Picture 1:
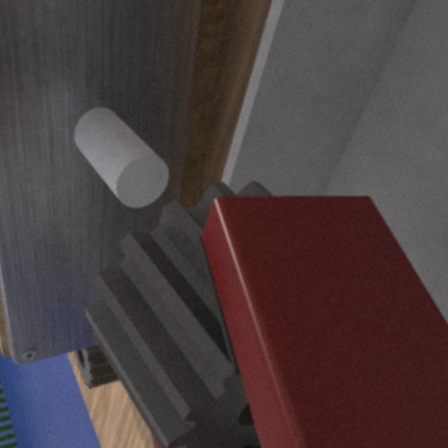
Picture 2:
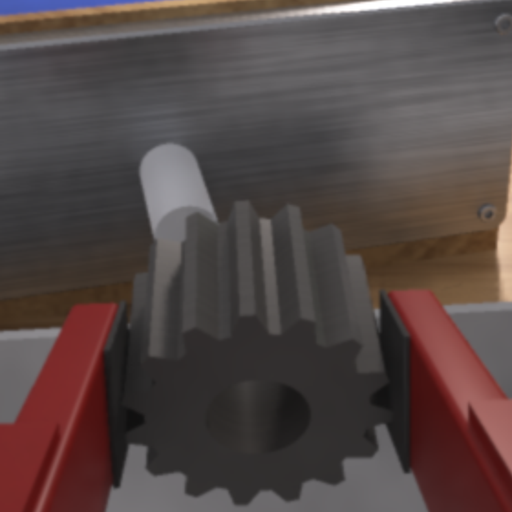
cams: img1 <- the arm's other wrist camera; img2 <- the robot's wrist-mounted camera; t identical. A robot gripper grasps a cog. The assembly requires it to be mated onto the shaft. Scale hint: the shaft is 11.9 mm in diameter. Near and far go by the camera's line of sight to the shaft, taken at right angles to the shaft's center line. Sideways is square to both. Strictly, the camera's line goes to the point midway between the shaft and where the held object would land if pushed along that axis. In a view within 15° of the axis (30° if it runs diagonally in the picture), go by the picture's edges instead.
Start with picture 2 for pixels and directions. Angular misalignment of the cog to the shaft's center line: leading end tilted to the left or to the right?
right
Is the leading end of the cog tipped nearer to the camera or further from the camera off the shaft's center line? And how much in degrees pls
nearer, 4 degrees
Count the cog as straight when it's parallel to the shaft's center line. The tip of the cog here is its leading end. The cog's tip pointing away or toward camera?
toward
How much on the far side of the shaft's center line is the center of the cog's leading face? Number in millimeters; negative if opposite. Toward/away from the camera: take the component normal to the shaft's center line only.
-8.3
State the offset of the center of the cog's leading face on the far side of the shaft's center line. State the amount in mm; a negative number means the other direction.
-8.3
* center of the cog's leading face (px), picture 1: (185, 274)
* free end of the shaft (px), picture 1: (142, 182)
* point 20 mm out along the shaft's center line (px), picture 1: (187, 232)
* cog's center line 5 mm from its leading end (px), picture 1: (203, 297)
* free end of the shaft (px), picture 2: (187, 235)
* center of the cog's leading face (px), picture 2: (251, 297)
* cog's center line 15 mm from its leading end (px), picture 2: (255, 372)
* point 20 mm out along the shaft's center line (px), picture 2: (204, 295)
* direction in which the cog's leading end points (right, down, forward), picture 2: [-0.06, -0.58, 0.81]
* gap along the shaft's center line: 36.6 mm
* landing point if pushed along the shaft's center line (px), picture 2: (210, 185)
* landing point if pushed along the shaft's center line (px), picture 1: (100, 169)
